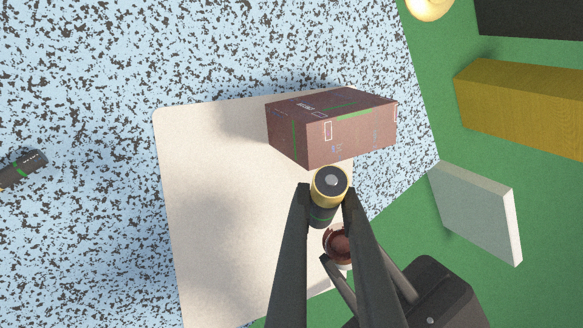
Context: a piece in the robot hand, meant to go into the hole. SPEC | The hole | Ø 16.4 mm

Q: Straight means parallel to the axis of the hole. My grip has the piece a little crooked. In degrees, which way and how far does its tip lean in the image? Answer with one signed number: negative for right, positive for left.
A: 12°
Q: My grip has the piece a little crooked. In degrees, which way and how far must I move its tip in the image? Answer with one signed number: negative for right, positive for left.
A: -12°
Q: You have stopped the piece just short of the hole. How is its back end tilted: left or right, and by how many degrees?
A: Right, 12°
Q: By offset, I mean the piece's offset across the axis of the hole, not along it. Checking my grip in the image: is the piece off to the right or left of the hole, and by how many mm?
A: Left, 8 mm
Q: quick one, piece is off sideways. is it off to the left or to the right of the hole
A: to the left
